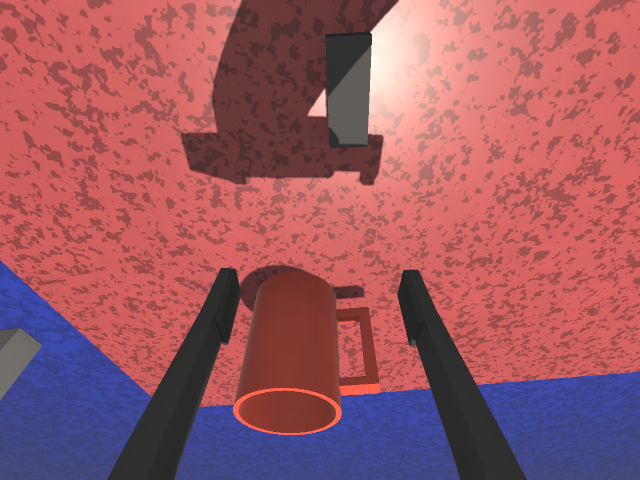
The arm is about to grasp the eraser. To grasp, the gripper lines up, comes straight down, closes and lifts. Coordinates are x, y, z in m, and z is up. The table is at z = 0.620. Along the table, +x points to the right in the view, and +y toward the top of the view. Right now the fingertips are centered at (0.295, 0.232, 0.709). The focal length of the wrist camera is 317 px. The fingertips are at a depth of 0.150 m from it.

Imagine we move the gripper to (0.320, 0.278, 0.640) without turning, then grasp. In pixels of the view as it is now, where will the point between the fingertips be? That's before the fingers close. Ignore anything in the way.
(364, 132)

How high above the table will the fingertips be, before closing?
0.020 m

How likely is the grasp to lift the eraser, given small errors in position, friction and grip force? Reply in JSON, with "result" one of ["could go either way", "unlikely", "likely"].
{"result": "unlikely"}

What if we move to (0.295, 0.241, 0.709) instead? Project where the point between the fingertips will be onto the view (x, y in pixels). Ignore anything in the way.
(319, 268)

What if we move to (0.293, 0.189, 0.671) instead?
(316, 285)

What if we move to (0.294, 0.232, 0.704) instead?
(316, 273)

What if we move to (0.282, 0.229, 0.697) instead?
(293, 268)

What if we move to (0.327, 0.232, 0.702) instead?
(383, 271)

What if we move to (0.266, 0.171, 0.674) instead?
(277, 306)

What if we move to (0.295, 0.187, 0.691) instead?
(319, 311)

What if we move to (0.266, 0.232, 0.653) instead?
(272, 214)
